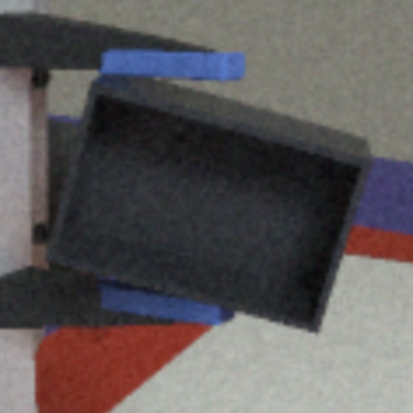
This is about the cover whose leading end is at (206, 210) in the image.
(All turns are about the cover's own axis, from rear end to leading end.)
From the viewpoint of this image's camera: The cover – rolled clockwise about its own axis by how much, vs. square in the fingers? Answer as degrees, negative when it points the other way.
15
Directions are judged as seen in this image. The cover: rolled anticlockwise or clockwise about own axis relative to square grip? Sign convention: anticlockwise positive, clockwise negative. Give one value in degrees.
-15
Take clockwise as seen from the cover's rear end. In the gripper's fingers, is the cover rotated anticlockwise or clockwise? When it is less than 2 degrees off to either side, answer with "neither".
anticlockwise
